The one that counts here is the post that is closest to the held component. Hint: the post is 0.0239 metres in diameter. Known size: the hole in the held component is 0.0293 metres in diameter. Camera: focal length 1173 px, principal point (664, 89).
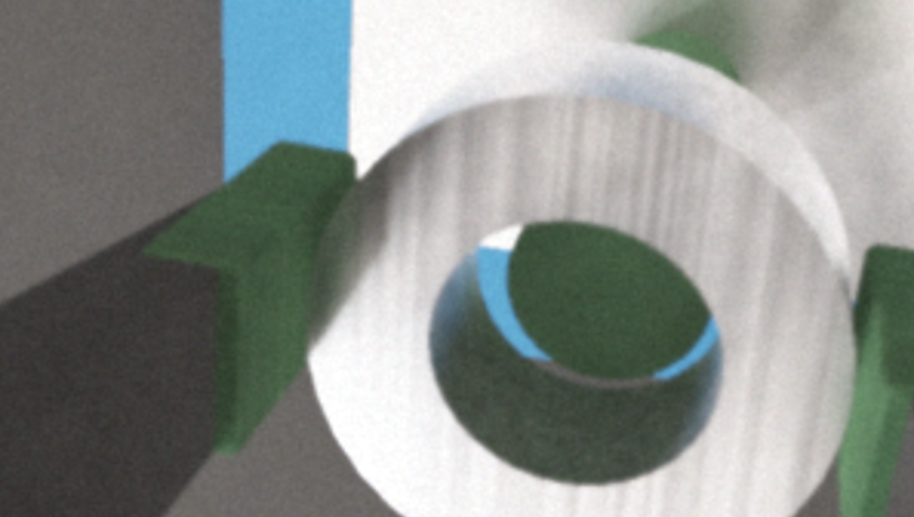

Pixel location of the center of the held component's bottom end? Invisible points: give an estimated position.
(604, 273)
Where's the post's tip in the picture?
(609, 287)
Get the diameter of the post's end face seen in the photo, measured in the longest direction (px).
212 px
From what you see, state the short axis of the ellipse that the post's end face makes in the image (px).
188 px
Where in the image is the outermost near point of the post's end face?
(641, 195)
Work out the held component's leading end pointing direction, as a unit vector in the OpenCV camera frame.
[0.12, -0.30, 0.95]
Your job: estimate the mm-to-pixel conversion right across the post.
8.9
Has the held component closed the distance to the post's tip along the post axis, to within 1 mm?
Yes
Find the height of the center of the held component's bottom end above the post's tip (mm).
0 mm
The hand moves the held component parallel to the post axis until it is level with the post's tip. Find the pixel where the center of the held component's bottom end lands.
(605, 272)
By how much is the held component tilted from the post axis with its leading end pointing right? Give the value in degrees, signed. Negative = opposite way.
+0.4
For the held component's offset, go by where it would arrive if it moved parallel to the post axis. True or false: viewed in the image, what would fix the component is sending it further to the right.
True
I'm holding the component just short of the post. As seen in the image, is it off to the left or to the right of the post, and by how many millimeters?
To the left, 1 mm
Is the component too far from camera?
No
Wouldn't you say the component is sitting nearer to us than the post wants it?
Yes
